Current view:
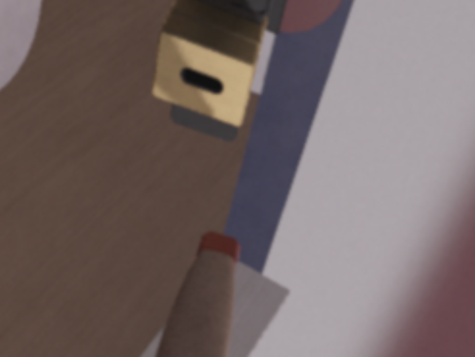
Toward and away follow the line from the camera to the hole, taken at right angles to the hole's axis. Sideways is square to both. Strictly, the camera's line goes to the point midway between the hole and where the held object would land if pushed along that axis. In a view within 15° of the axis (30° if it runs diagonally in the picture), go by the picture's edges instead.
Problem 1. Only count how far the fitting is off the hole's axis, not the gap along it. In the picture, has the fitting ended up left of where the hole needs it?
No
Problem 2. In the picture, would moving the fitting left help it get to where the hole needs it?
Yes
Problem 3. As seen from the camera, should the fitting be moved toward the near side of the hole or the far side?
near
